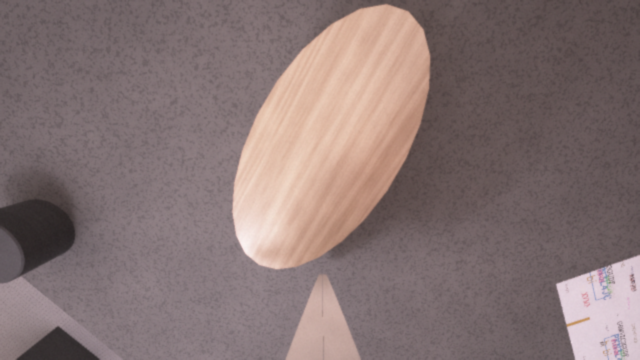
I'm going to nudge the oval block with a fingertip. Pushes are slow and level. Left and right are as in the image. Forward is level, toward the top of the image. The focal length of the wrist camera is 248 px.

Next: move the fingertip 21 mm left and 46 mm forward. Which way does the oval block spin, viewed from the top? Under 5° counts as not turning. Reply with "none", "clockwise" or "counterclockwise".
clockwise

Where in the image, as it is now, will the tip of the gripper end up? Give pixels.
(292, 218)

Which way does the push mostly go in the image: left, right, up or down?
up

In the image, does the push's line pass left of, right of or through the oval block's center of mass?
Left of it

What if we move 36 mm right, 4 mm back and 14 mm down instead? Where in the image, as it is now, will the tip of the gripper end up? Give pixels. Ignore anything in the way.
(369, 272)

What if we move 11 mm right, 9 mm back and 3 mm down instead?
(338, 286)

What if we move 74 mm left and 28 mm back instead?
(223, 311)

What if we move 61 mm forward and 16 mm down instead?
(322, 190)
